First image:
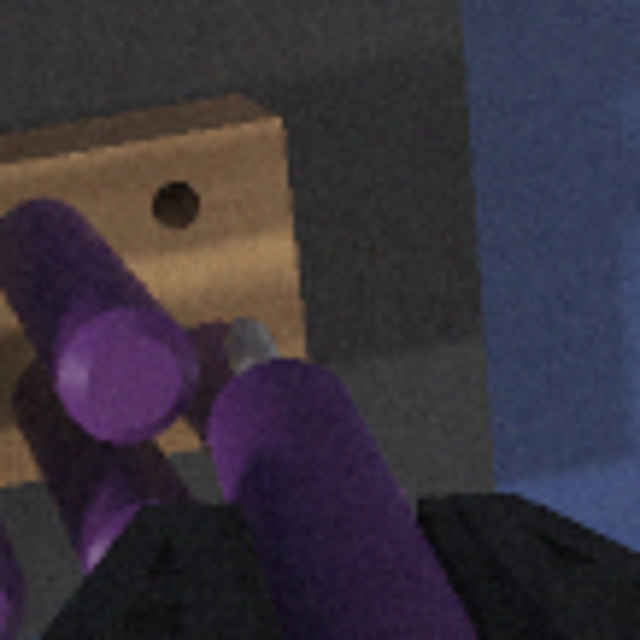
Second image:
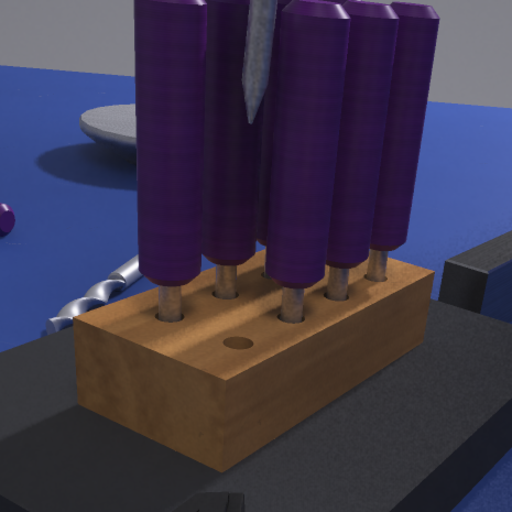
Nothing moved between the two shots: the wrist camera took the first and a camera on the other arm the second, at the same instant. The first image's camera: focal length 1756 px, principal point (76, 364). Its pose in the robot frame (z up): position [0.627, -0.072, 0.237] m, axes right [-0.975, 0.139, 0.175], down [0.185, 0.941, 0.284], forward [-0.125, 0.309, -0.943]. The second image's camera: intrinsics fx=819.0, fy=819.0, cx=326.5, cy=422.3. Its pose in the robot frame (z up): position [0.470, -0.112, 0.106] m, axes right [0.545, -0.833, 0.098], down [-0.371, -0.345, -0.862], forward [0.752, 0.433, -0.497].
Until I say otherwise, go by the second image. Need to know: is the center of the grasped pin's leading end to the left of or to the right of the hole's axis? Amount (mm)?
right, 0.2 mm
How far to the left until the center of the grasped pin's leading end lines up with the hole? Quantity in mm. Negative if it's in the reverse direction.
0.2
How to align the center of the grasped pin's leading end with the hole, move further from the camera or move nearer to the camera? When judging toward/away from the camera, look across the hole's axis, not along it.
nearer
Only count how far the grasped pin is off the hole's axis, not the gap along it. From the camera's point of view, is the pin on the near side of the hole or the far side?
The far side.
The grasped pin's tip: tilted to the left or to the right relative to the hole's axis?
left
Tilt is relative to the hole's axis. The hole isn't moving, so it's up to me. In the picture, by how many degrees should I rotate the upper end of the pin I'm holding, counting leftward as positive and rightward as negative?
4°
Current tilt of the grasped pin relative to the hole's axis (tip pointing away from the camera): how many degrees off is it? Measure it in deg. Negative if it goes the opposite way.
-8
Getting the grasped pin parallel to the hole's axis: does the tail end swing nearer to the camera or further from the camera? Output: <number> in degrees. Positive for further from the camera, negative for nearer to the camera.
-8
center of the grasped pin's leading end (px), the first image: (238, 319)
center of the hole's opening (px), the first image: (176, 206)
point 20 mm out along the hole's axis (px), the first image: (218, 243)
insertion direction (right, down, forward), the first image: [-0.18, -0.28, 0.94]
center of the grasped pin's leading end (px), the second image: (250, 123)
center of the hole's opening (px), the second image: (238, 342)
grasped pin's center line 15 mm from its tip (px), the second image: (260, 29)
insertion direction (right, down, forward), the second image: [-0.10, 0.86, 0.50]
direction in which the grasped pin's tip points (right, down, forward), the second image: [-0.15, 0.92, 0.37]
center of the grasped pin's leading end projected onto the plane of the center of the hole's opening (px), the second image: (239, 333)
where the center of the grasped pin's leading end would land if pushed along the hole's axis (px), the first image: (149, 231)
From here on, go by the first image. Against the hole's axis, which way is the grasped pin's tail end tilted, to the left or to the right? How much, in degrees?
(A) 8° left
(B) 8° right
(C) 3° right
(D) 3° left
A
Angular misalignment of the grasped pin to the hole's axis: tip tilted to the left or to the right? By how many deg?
right, 8°
